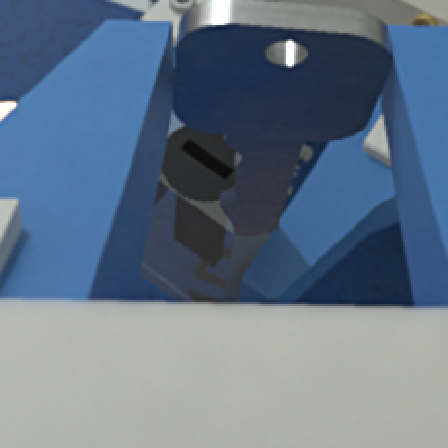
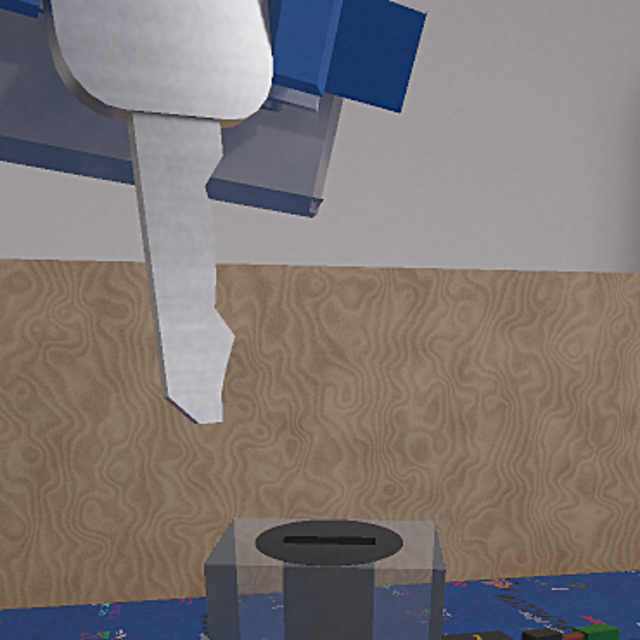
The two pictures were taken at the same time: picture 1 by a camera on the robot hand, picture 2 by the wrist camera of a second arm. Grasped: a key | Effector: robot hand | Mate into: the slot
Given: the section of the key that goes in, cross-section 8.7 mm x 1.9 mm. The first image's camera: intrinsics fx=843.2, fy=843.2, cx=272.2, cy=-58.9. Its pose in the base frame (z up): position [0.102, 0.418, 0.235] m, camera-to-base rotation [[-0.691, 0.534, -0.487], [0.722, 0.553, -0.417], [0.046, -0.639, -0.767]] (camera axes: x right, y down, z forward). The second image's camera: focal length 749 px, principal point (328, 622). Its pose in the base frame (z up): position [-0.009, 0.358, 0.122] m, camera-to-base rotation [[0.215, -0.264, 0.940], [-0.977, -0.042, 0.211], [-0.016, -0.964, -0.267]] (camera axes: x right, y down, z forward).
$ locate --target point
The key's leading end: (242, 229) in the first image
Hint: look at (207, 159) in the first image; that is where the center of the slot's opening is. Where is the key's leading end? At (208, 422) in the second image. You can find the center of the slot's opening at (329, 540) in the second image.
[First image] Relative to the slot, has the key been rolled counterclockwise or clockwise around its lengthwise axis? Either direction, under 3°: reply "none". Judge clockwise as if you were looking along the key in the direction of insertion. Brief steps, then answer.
Across its tip, its midline runs from (233, 228) to (252, 229)
Matched to the slot, that would run from (235, 223) to (250, 234)
So it's rolled about 34° counterclockwise
Answer: counterclockwise
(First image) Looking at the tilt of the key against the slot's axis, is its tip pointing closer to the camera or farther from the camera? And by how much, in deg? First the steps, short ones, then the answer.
If it were straight, the key would be seen about 29° from end-on
It's seen about 23° from end-on
Its rear end leans 29 - 23 = 6° closer to the camera, so its tip points farther from the camera
Answer: farther, 6°
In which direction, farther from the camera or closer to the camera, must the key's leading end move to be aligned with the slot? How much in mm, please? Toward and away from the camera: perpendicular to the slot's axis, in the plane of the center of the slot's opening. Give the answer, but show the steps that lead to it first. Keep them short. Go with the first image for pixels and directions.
The first image: tip at (242, 229), slot at (207, 159)
The second image: tip at (208, 422), slot at (329, 540)
Let g be the gap along the axis, d the offset away from the first image's camera, and s the offset to the right in the first image
s ≈ 6.5 mm
In the first image it looks -8.6 mm out along the axis: 0.55 g + 0.84 d - 0.04 s = -8.6
In the second image it looks 12.7 mm out along the axis: 0.95 g - 0.28 d - 0.14 s = 12.7
Solving: g = 9.6 mm, d = -16.2 mm
Answer: farther, 16.2 mm
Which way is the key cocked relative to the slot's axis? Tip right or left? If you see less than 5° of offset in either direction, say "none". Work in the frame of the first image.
none
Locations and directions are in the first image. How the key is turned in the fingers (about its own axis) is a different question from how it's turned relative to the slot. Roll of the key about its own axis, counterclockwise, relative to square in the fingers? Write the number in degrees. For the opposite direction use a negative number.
0
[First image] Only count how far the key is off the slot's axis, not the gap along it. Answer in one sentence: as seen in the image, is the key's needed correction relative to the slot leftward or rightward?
Its needed correction is leftward.
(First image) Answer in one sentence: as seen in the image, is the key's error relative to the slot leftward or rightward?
Its error is rightward.
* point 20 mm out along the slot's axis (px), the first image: (215, 79)
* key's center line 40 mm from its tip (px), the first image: (279, 68)
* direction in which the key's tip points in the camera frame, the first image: [-0.12, 0.66, 0.75]
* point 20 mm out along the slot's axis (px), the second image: (328, 324)
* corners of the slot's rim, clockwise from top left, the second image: (284, 536), (375, 538), (375, 545), (281, 543)
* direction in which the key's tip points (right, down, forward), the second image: [0.06, 0.94, 0.32]
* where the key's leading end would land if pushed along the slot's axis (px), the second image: (213, 508)
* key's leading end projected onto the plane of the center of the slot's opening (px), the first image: (236, 263)
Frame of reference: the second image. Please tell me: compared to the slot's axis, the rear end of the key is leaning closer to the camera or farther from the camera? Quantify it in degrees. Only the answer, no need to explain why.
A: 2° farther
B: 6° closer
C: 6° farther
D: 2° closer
C
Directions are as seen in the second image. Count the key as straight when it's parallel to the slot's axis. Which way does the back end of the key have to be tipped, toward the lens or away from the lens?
Toward the lens
